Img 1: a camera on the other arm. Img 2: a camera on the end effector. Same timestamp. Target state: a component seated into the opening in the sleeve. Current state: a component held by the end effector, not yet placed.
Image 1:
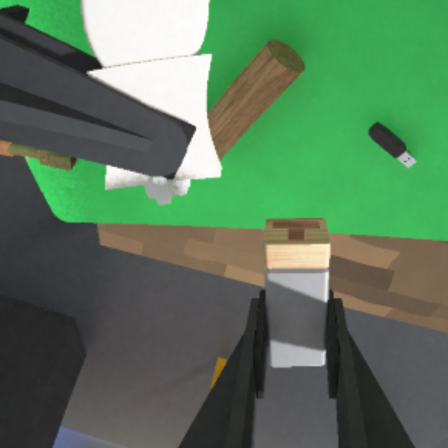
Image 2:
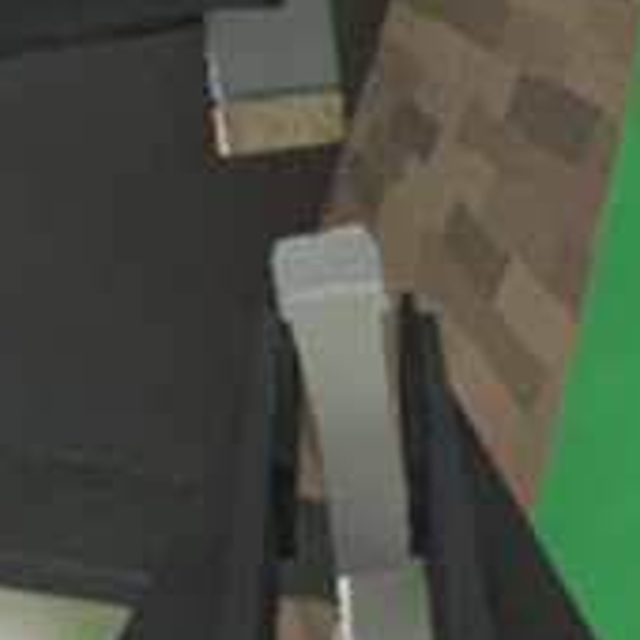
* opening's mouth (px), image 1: x=296, y=230
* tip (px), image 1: x=167, y=198
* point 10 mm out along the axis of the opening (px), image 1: x=296, y=192
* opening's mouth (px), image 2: x=281, y=147
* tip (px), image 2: x=320, y=234
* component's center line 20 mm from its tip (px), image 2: x=351, y=414
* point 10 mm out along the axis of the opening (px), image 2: x=290, y=220
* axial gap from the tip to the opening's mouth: 9 mm
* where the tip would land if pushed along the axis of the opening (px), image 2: x=309, y=148
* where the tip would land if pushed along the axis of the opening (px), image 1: x=171, y=232
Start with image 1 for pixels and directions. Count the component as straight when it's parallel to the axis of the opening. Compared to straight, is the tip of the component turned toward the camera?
Yes
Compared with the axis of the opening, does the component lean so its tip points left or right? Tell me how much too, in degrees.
2° right
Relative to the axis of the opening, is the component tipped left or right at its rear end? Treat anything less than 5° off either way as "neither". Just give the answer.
neither
